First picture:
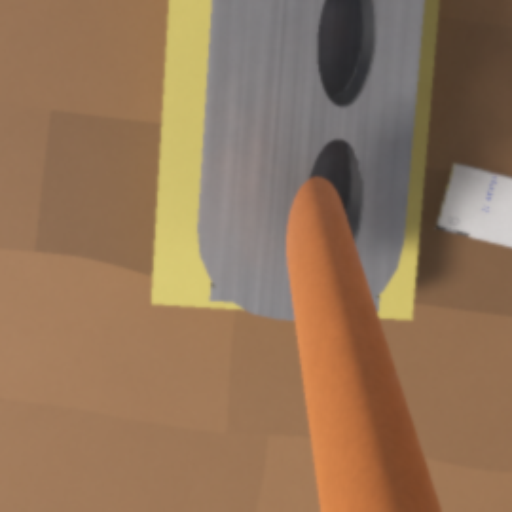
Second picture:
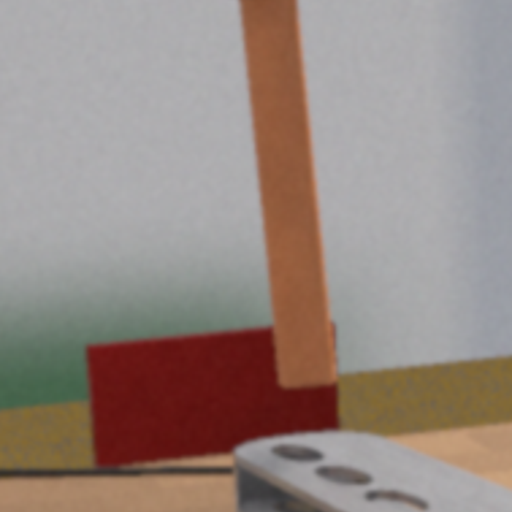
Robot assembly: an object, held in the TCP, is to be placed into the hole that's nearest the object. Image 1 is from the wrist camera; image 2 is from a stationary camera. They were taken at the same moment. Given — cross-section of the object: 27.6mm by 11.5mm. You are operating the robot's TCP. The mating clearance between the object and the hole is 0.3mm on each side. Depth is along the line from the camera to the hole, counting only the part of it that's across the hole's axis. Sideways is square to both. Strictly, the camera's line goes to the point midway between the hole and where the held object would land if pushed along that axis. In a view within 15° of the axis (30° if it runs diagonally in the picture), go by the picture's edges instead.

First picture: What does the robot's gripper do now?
Swing the object's back end 3° to the right and 8° toward the viewer, pivoting on its tip. Roll it 6° clockwise, as seen from its back end. Shift the object 5.9 mm to the right. Then push it straight in.
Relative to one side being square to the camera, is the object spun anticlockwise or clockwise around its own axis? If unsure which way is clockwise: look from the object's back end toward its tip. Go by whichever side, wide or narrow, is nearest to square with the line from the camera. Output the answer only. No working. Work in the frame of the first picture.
clockwise
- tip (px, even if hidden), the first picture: (316, 244)
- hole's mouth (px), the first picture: (334, 206)
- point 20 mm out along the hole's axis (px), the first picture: (347, 234)
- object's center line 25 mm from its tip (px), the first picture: (332, 315)
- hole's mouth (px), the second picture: (297, 452)
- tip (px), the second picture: (308, 385)
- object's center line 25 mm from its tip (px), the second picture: (298, 294)
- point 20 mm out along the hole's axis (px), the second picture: (293, 381)
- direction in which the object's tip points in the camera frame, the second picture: [0.12, 0.99, 0.11]
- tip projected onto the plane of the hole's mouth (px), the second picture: (311, 449)
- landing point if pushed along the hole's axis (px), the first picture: (308, 218)
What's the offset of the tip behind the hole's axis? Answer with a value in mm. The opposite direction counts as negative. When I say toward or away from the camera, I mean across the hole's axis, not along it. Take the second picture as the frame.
4.5
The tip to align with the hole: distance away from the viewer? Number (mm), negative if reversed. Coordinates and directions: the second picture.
-4.5
